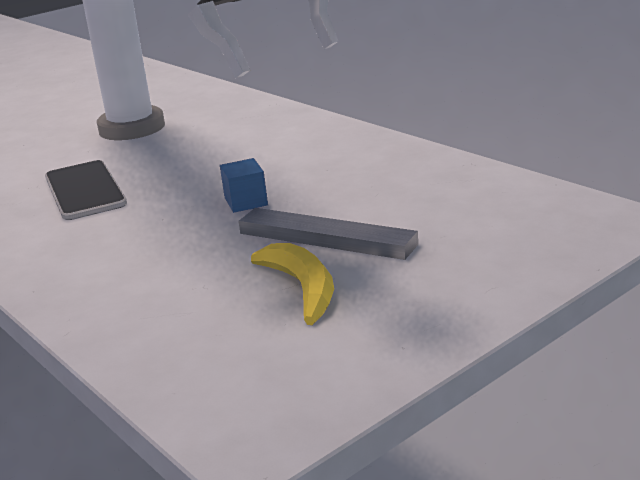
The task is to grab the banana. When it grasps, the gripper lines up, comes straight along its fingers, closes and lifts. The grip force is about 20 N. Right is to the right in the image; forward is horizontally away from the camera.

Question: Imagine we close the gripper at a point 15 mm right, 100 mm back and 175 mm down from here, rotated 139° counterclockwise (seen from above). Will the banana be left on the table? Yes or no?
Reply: No
